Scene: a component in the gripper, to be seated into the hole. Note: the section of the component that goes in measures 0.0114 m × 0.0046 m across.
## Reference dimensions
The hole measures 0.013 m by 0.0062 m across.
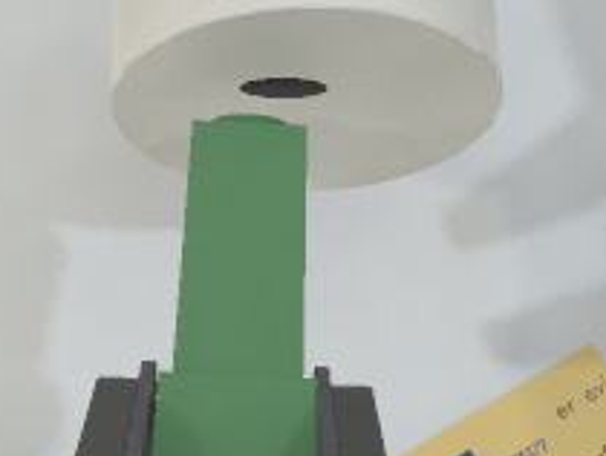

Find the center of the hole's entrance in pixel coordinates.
(283, 88)
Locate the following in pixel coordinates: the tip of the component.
(250, 123)
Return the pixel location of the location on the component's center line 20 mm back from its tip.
(244, 240)
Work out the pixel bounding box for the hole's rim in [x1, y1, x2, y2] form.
[240, 77, 327, 98]
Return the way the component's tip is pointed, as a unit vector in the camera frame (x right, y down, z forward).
[0.03, -0.80, 0.60]
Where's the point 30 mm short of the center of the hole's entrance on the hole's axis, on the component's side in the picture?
(287, 279)
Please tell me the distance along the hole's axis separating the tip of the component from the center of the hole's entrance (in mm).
7
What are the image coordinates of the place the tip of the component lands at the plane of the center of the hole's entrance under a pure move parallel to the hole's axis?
(249, 78)
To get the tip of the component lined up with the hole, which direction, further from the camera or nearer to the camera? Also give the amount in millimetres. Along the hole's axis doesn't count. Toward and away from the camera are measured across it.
3 mm further
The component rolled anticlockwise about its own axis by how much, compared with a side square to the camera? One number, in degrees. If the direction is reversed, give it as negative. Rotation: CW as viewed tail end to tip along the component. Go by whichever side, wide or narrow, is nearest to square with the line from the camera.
0
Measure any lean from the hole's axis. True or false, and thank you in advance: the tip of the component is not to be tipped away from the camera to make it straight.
True
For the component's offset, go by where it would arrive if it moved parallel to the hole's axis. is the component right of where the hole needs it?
no
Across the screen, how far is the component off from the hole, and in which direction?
5 mm to the left
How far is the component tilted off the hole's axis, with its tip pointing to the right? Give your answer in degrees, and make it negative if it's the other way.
2
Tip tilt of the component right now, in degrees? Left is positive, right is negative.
-2°
